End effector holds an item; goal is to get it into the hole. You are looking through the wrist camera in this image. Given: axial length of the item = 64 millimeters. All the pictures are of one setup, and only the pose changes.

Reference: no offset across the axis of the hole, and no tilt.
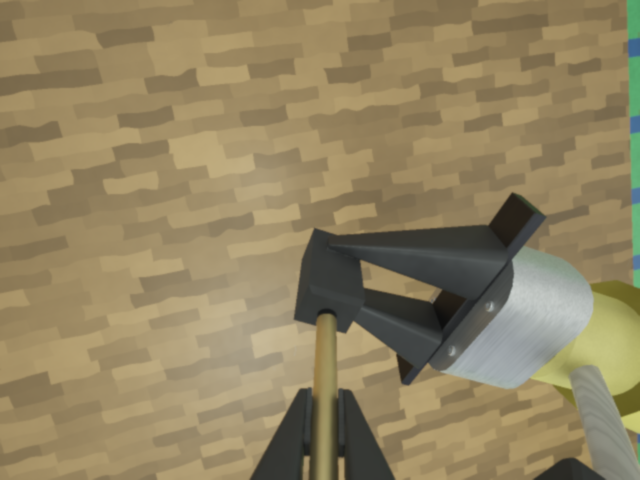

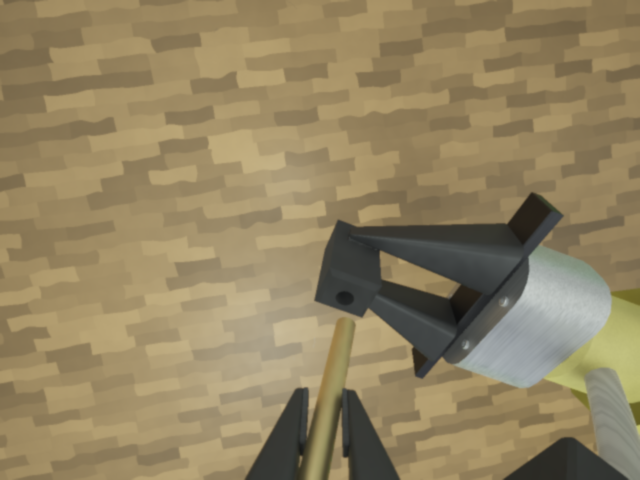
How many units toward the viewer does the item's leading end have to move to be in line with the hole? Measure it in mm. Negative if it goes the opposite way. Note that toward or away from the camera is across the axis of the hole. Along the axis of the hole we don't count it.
0
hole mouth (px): (344,298)
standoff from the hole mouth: 16 mm

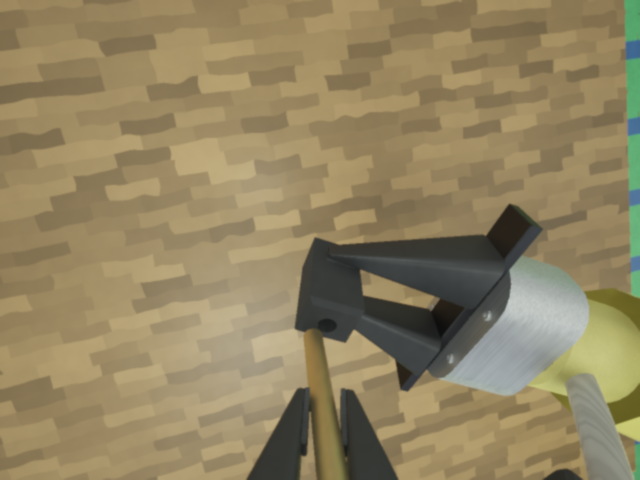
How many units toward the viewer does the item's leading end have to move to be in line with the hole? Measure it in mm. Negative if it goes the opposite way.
3
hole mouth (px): (327,325)
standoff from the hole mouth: 4 mm
